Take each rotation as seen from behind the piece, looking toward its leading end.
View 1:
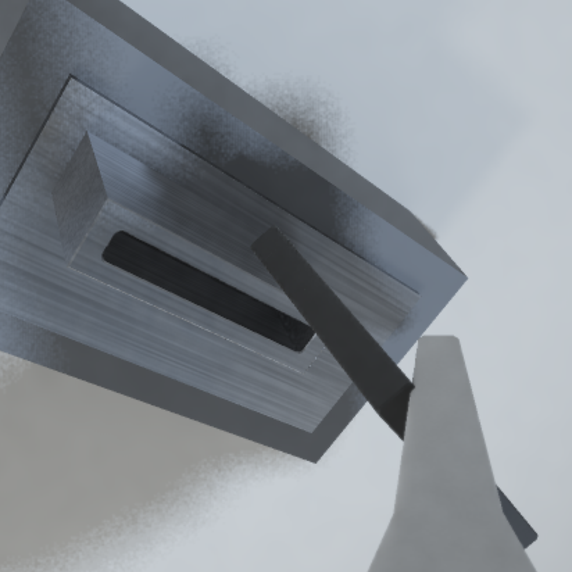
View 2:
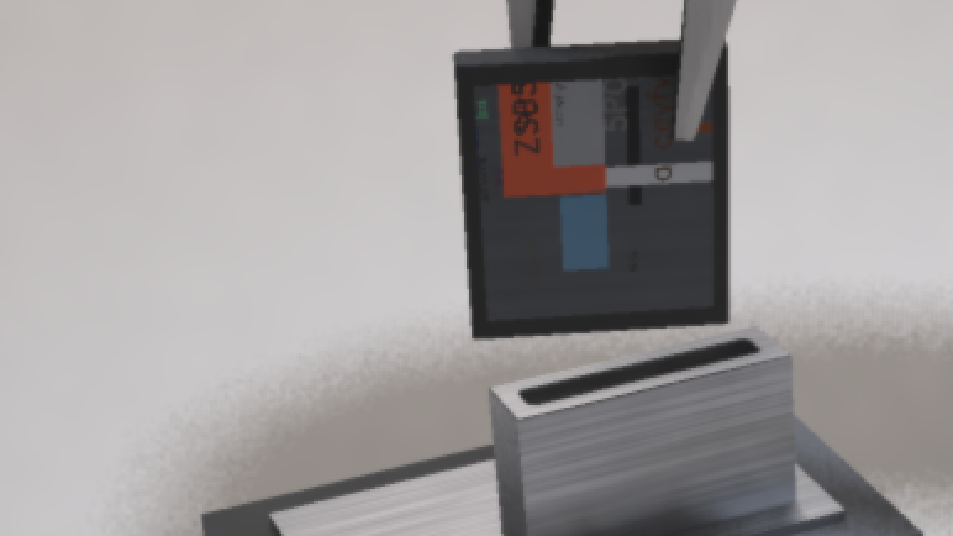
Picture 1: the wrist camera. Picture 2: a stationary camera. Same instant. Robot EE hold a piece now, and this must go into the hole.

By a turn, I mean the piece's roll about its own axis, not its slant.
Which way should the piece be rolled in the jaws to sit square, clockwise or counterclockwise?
Clockwise
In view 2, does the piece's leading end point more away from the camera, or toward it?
Away
